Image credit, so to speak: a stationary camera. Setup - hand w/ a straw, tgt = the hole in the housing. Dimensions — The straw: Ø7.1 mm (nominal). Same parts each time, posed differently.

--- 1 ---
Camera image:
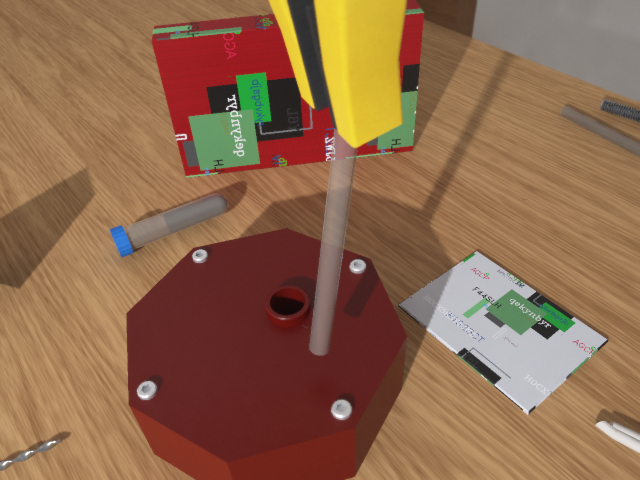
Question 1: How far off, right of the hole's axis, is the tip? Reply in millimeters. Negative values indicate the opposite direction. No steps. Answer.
10.0

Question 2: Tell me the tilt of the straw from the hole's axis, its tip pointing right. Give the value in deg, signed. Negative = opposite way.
-9.0
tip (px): [319, 348]
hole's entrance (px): [287, 301]
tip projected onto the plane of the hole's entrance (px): [320, 363]
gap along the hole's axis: 8.8 mm

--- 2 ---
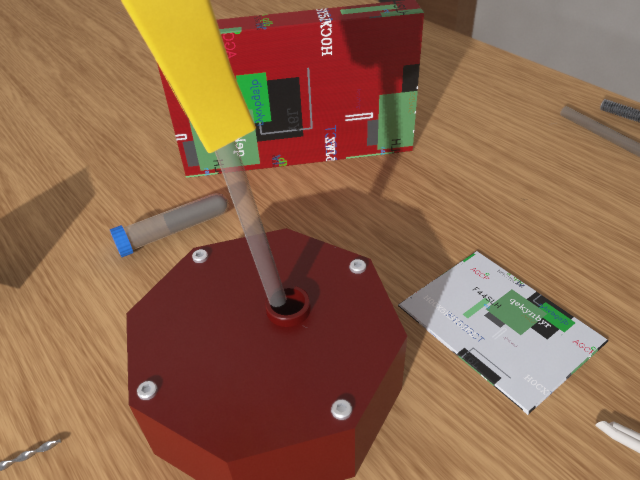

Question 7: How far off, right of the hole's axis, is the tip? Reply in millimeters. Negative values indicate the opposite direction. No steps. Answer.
-3.7

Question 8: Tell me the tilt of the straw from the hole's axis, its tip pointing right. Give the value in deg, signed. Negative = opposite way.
7.1
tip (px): [277, 299]
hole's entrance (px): [287, 301]
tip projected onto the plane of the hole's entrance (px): [277, 300]
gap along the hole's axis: 0.6 mm

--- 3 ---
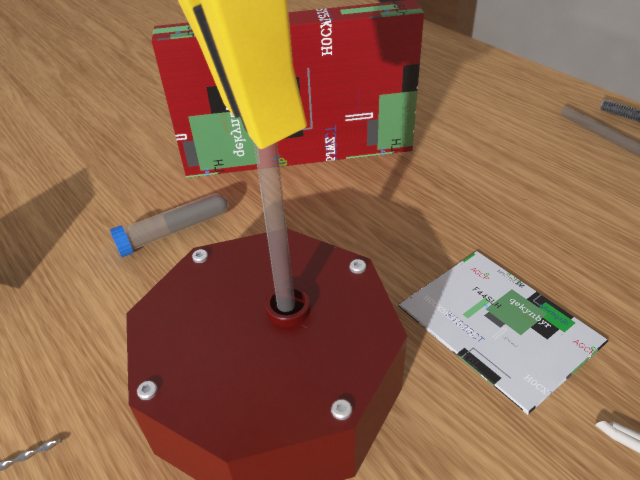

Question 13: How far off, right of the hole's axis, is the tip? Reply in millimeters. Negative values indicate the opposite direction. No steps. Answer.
-0.7

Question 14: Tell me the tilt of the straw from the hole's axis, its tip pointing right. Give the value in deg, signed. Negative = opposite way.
0.0
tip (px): [286, 304]
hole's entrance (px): [287, 301]
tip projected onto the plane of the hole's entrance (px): [286, 305]
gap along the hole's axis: 0.2 mm

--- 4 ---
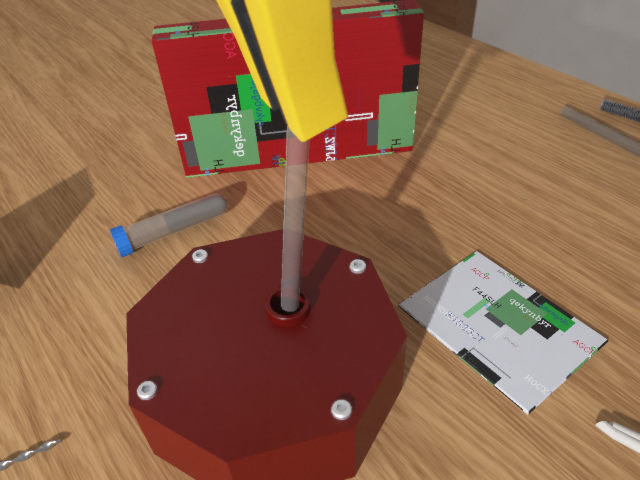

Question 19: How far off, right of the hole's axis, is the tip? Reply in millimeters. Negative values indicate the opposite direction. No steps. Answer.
0.8

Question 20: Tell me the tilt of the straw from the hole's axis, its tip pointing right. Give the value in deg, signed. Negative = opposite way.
-6.5
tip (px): [289, 304]
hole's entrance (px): [287, 301]
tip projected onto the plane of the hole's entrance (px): [290, 309]
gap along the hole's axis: 2.7 mm

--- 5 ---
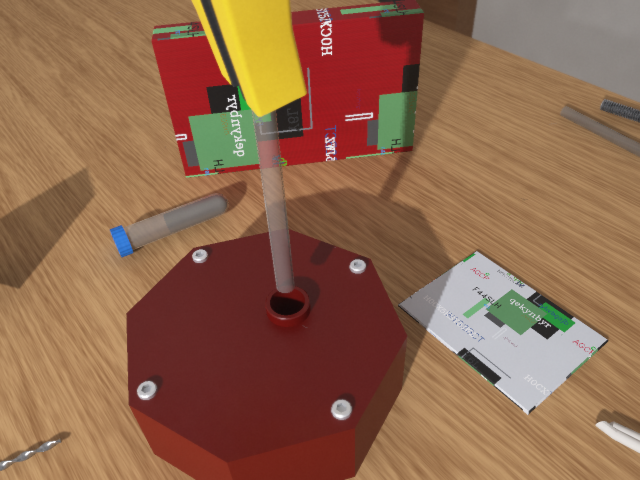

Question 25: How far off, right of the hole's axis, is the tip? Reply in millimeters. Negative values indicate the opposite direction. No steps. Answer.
0.0

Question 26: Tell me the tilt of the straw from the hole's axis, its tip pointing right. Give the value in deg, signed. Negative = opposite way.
0.0
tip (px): [285, 286]
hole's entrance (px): [287, 301]
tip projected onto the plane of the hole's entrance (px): [287, 301]
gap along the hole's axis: 9.0 mm

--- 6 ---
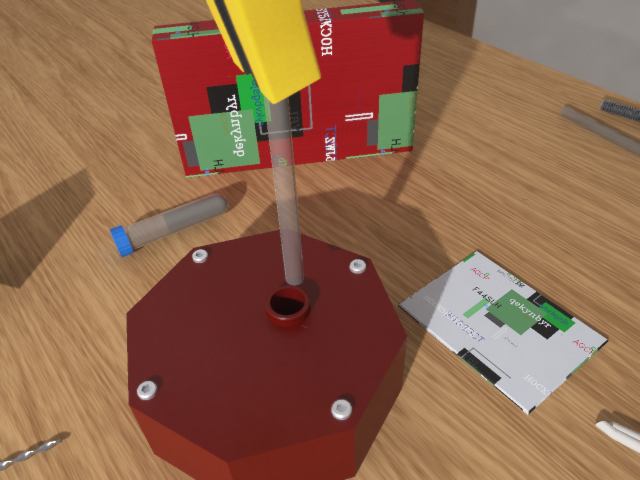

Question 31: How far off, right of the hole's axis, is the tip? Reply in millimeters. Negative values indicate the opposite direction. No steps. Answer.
3.9

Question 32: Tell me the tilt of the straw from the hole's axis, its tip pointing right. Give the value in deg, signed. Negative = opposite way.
-0.1
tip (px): [294, 278]
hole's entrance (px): [287, 301]
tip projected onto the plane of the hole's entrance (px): [297, 301]
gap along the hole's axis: 13.3 mm

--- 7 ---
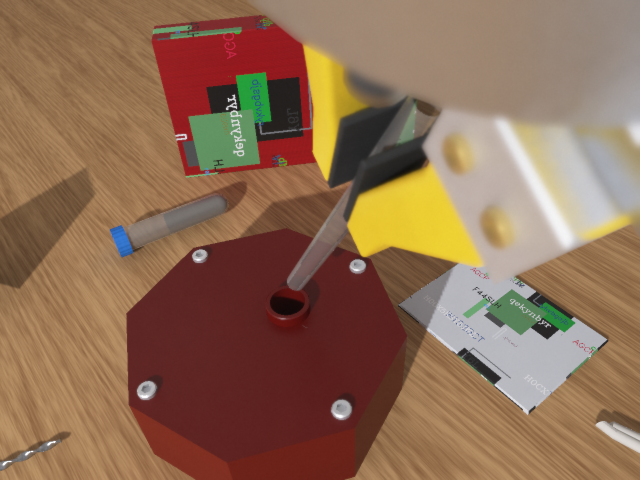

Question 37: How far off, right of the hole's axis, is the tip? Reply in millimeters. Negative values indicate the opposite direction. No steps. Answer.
4.2

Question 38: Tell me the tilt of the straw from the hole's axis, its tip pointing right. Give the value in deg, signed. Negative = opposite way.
-11.8
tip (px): [296, 281]
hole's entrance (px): [287, 301]
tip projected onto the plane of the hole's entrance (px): [298, 305]
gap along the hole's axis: 13.6 mm

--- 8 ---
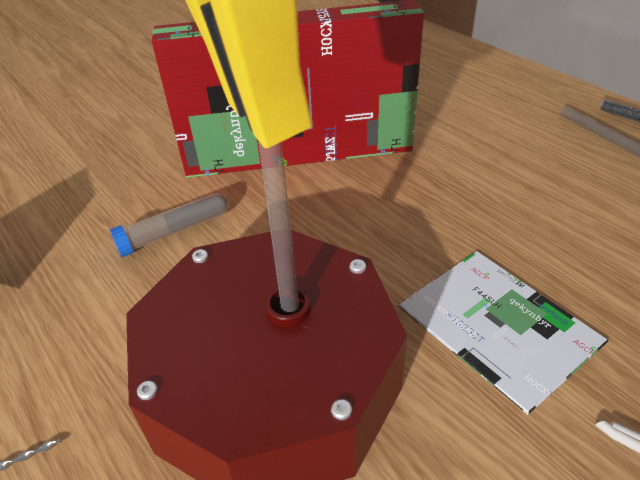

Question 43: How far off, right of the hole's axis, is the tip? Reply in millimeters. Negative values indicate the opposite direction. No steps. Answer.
0.8

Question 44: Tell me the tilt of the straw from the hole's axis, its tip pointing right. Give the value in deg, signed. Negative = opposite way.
0.0
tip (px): [289, 305]
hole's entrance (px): [287, 301]
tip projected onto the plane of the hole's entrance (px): [289, 305]
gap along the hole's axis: 0.2 mm
